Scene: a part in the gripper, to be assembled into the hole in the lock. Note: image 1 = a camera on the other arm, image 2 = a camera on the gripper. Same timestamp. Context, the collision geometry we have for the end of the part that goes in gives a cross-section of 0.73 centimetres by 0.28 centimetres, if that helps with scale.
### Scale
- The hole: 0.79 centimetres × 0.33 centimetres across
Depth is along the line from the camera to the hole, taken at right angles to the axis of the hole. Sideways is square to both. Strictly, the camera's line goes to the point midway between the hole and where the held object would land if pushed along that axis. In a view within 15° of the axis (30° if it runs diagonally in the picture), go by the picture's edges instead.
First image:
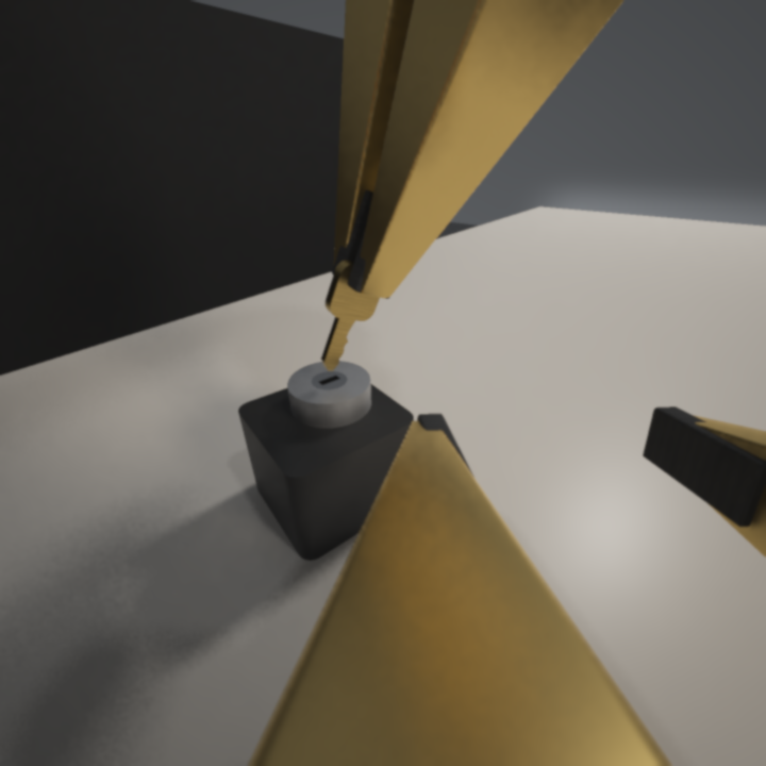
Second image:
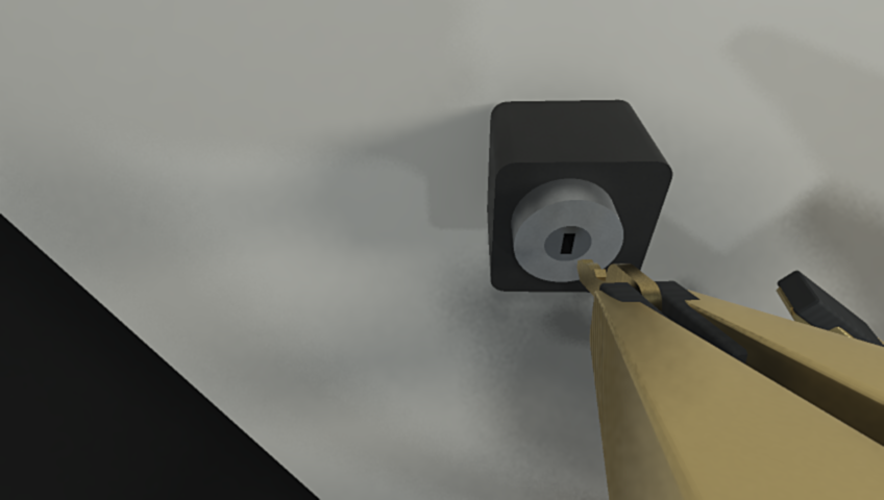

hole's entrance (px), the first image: (329, 380)
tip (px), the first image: (328, 368)
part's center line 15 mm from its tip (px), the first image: (342, 330)
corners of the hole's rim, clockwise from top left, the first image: (317, 381), (336, 375), (340, 378), (322, 385)
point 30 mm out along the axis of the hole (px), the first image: (322, 303)
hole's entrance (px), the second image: (567, 243)
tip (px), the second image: (582, 264)
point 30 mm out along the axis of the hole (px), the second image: (588, 325)
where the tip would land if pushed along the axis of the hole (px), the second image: (577, 247)
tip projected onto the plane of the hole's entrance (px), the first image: (330, 385)

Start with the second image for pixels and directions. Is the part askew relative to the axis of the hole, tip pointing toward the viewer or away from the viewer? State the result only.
away

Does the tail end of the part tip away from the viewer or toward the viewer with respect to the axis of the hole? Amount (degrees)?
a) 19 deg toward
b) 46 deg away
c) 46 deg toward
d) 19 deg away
a

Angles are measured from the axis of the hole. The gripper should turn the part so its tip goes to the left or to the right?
So the tip goes to the right.

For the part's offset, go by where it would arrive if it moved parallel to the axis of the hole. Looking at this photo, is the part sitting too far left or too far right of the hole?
It's sitting too far right.

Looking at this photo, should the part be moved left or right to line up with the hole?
It should be moved left.

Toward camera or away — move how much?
2 mm toward the camera.

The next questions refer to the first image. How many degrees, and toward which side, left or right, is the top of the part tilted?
22 degrees, right

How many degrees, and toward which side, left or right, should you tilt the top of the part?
22 degrees, left

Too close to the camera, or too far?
Too close.

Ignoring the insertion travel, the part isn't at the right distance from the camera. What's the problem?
It's too close to the camera.
